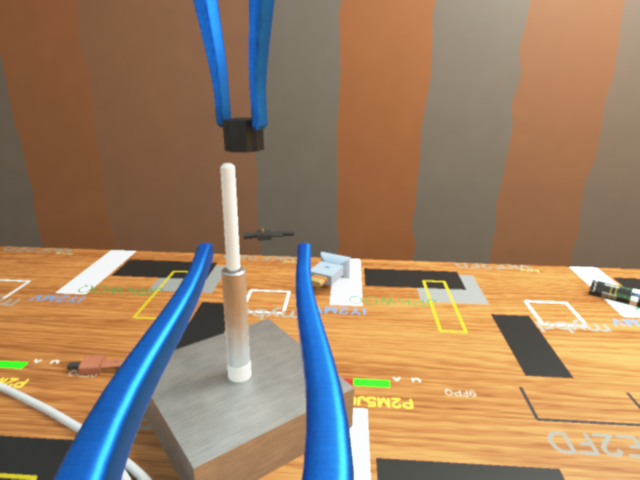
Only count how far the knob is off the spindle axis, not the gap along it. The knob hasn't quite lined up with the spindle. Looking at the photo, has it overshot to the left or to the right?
It has overshot to the right.
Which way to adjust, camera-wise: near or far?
Near.
